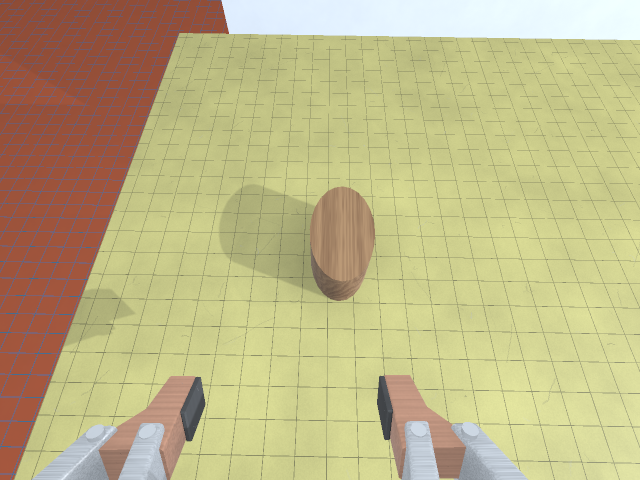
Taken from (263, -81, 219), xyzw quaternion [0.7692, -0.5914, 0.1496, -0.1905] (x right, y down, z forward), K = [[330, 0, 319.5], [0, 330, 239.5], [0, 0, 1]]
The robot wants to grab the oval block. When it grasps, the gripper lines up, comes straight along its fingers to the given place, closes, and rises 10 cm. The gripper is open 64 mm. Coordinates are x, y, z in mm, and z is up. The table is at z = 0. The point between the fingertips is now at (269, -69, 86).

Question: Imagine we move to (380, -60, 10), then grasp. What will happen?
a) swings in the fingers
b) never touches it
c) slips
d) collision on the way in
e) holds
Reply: e

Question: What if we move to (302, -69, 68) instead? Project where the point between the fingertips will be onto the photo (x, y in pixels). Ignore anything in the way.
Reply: (315, 315)

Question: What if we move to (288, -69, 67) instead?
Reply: (306, 346)

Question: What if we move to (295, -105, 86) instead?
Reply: (399, 344)

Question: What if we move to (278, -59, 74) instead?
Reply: (275, 360)
